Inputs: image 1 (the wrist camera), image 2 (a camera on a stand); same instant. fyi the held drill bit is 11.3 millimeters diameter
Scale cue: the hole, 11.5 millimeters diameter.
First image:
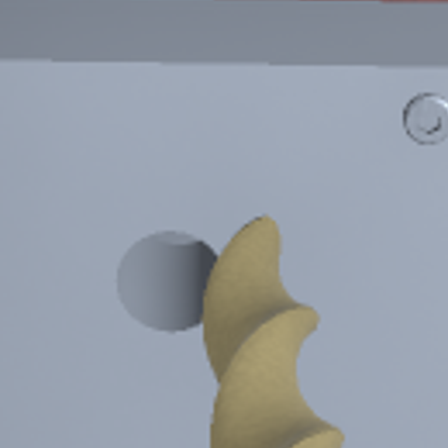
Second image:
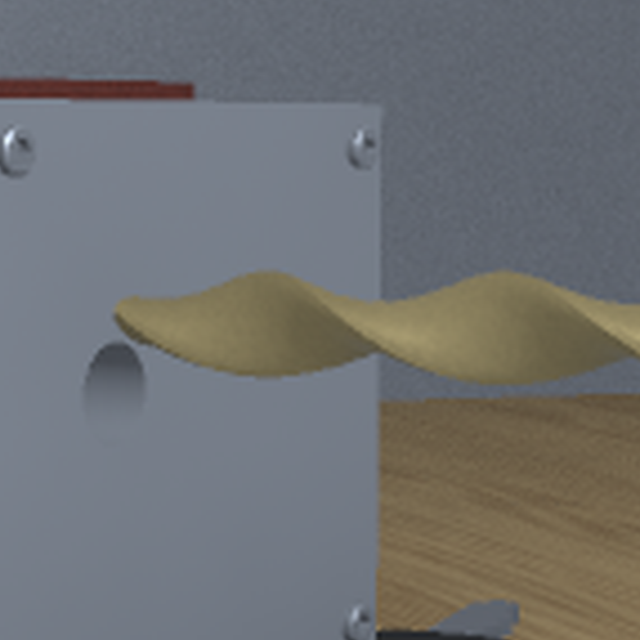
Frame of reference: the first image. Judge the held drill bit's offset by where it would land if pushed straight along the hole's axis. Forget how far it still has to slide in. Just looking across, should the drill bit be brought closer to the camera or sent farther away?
farther away
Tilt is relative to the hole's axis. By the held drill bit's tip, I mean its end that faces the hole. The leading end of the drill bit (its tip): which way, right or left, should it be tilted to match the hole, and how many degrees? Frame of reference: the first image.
Right, 2.4°
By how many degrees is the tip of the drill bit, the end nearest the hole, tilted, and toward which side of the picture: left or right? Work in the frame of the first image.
2.4° to the left
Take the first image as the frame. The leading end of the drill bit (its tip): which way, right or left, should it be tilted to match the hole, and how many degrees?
Right, 2.4°
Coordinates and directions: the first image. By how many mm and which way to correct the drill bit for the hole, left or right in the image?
8.5 mm left
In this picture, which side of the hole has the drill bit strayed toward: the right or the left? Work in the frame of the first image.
It has strayed toward the right.
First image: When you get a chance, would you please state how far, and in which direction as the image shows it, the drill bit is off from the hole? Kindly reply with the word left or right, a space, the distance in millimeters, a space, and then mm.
right 8.5 mm
